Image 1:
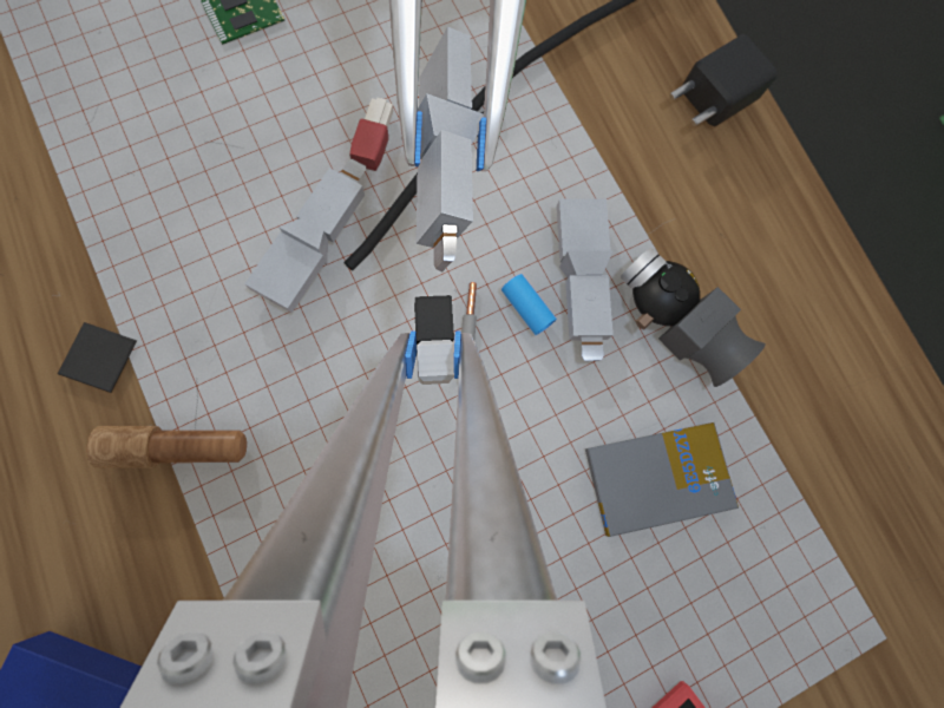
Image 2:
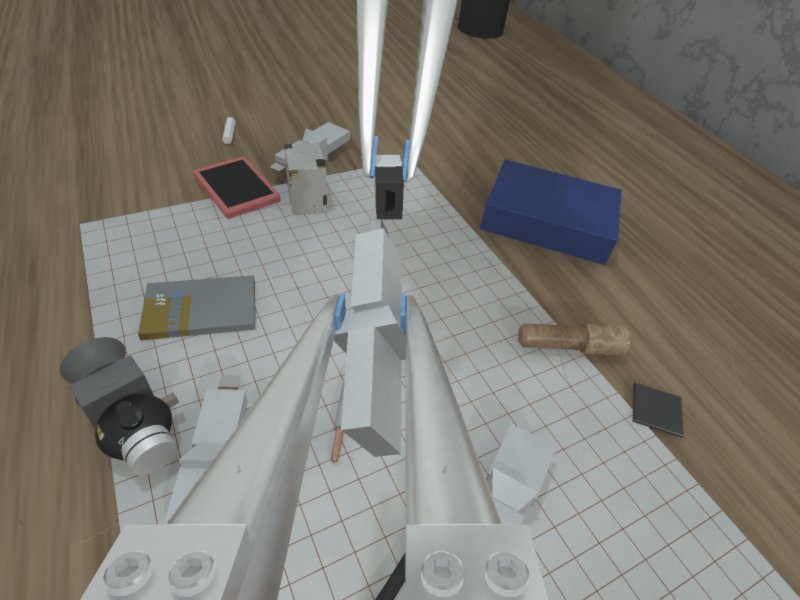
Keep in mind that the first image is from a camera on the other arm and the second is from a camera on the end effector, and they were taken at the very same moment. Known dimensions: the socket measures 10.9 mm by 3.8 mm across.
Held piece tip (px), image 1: [443, 265]
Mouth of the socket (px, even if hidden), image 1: [432, 301]
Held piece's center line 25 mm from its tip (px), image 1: [443, 197]
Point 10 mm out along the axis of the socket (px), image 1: [430, 268]
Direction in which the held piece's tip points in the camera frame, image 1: [0.02, 0.93, -0.37]
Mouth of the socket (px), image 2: [390, 201]
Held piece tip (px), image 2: [380, 224]
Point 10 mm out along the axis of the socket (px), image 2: [391, 214]
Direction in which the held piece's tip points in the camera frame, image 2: [0.00, -0.82, 0.58]
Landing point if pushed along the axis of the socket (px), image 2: [379, 208]
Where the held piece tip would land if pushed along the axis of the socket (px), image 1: [445, 303]
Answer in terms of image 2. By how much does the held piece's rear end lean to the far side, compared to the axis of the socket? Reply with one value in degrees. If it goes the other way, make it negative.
+13.9
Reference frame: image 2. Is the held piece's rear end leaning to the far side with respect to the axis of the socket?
Yes
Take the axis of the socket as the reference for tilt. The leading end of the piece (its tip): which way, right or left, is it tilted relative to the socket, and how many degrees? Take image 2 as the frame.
Right, 5.6°
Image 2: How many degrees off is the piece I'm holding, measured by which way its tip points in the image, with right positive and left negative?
5.6°
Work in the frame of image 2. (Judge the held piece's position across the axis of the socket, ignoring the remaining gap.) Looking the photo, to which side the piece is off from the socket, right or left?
Left
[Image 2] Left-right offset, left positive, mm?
4.7 mm
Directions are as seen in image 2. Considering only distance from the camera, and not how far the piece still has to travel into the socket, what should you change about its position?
Move it closer to the camera
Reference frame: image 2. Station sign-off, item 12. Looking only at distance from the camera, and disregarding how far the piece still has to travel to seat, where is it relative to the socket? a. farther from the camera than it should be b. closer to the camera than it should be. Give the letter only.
a
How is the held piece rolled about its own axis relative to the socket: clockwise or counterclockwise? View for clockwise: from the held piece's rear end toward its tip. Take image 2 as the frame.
Counterclockwise
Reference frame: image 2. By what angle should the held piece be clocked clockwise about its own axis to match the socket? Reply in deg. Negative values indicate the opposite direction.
+22.2
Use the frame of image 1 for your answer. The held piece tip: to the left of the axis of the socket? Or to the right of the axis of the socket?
Right
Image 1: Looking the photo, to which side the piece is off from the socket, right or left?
Right
